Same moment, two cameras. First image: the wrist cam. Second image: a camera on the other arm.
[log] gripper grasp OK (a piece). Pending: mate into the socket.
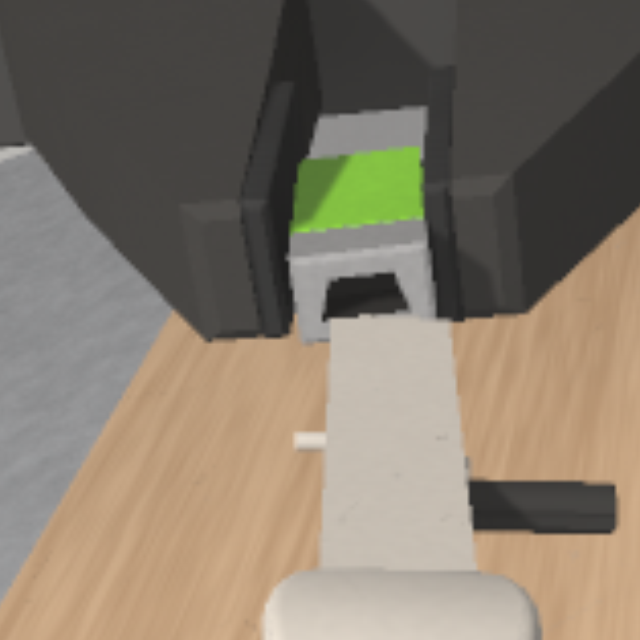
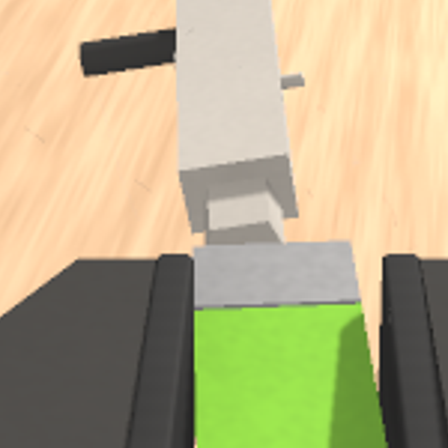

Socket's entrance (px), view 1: (363, 295)
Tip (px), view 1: (388, 330)
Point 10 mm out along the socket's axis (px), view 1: (363, 351)
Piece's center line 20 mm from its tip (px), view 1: (392, 461)
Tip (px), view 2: (242, 239)
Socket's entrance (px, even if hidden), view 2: (271, 279)
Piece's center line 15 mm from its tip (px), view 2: (233, 109)
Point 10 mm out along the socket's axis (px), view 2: (261, 180)
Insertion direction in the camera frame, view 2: [0.07, 0.55, -0.84]
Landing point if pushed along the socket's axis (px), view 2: (246, 290)
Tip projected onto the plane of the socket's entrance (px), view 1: (387, 304)
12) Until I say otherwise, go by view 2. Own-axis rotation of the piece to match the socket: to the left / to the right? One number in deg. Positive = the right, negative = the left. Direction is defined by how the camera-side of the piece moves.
9
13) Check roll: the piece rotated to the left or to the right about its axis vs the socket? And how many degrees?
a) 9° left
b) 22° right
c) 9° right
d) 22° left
a
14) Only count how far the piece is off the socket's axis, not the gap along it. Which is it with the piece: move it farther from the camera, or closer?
Move it closer to the camera, 0.7 mm.
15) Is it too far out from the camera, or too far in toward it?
Too far out from the camera, 0.7 mm.
